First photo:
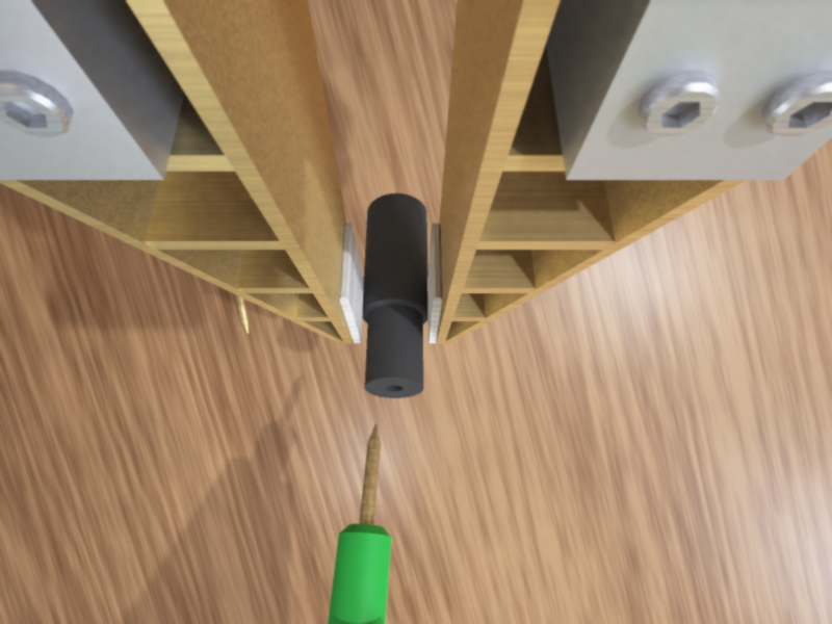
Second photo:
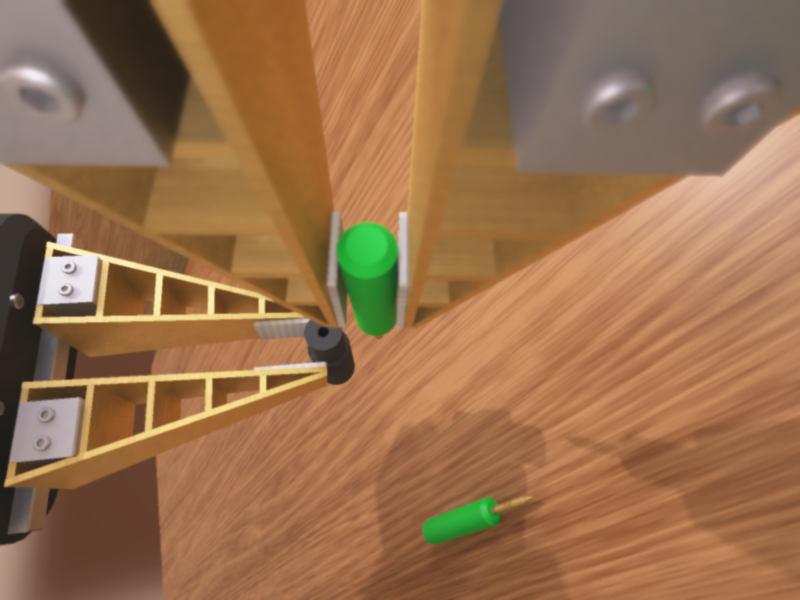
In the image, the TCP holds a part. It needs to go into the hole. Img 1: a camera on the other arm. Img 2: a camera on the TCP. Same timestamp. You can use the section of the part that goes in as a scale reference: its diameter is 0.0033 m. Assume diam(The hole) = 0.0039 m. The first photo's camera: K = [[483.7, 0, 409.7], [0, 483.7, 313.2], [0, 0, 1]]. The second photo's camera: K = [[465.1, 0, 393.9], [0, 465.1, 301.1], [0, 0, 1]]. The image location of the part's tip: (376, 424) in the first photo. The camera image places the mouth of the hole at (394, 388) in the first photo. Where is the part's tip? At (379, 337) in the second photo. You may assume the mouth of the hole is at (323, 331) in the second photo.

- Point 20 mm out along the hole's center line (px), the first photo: (392, 483)
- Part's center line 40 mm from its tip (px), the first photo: (357, 610)
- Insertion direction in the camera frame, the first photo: [0.00, -0.88, 0.48]
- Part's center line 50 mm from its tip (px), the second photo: (372, 286)
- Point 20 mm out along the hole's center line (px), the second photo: (315, 311)
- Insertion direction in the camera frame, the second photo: [-0.02, 0.37, 0.93]
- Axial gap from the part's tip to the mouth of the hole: 3 mm
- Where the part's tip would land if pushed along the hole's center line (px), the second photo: (379, 339)
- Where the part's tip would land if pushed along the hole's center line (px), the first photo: (376, 414)

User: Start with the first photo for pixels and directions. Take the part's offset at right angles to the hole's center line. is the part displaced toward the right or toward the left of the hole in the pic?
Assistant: toward the left

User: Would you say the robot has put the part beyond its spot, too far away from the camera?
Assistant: Yes

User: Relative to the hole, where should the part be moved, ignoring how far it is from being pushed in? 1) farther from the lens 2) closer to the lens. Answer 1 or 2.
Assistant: 2

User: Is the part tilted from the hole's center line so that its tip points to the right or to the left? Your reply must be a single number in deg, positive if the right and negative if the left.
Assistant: 4

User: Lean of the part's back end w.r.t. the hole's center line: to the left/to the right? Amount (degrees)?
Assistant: Left, 4°

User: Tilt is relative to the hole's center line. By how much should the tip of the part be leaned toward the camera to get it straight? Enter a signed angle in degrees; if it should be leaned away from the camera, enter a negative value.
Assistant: 2°

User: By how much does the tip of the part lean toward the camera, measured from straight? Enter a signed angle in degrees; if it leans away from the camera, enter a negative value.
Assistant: -2°

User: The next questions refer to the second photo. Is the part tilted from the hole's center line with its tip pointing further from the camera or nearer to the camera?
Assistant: Further

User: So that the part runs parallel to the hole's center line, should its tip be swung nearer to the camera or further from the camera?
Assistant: Nearer

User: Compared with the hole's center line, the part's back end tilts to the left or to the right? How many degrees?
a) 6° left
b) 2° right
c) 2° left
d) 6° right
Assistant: c

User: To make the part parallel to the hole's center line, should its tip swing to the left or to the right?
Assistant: Left
